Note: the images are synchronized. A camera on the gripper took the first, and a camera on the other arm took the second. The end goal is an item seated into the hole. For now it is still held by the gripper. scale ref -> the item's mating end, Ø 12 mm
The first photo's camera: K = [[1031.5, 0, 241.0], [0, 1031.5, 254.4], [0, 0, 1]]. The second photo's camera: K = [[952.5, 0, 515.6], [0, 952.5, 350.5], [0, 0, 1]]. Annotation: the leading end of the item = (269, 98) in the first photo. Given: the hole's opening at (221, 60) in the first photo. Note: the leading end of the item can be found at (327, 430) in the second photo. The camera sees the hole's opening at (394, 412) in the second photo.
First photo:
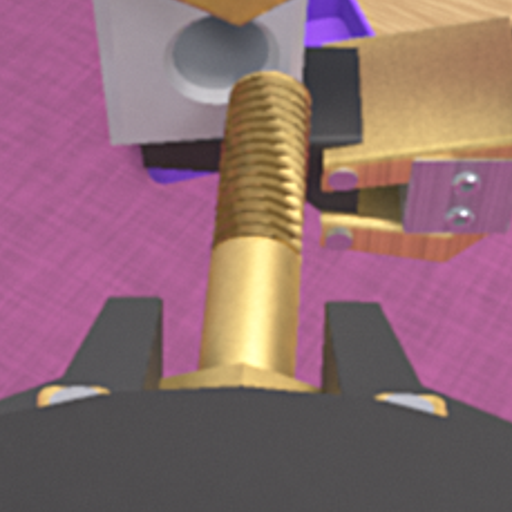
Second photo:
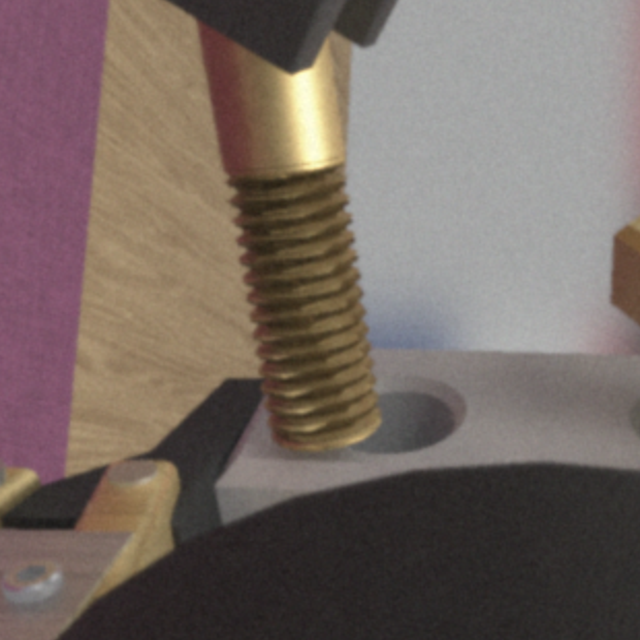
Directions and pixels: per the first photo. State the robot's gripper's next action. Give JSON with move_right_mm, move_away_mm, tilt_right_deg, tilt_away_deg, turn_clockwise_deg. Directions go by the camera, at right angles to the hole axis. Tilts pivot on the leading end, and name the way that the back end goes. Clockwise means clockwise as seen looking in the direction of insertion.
{"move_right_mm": -5.7, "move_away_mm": -6.8, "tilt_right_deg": 11, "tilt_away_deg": -4, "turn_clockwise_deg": 0}

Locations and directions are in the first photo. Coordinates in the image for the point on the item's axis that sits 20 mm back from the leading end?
(259, 212)

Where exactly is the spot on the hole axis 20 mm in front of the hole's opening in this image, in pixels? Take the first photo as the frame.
(237, 165)

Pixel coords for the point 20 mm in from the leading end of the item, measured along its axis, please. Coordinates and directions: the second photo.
(297, 245)

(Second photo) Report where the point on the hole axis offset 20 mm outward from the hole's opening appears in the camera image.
(380, 248)

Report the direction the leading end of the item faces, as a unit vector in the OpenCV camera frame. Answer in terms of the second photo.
[0.08, 0.94, 0.32]

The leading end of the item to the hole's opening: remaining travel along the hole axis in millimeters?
1.8 mm

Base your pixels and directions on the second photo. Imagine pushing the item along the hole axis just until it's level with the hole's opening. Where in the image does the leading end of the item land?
(328, 444)

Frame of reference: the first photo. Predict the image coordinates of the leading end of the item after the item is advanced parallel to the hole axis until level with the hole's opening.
(268, 89)

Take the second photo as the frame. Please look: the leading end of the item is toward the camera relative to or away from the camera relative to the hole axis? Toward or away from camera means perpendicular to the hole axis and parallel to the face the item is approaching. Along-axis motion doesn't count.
toward

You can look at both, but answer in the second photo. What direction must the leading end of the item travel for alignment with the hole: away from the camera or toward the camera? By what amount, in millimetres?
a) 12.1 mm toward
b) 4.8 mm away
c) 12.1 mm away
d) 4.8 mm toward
b
